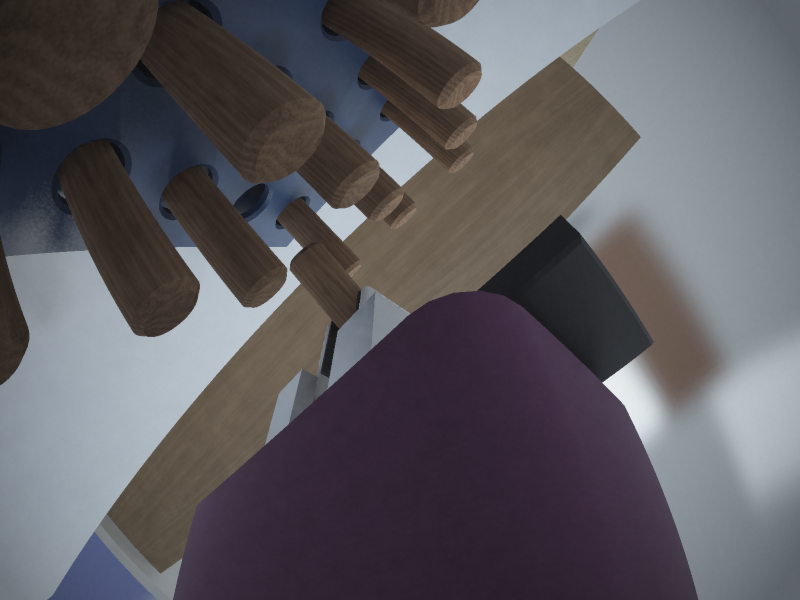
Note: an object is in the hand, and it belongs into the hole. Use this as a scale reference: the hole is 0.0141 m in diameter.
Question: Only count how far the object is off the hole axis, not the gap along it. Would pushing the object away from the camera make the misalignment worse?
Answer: Yes
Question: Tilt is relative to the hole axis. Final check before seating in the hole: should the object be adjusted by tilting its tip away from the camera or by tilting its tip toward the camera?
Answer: It should be adjusted by tilting its tip 4° away from the camera.
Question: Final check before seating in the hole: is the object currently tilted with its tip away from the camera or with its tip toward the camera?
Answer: It is tilted with its tip 4° toward the camera.
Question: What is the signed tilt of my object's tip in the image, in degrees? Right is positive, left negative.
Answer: 2°
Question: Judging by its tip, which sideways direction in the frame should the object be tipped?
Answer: Left
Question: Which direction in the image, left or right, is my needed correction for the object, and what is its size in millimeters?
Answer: Left, 2 mm
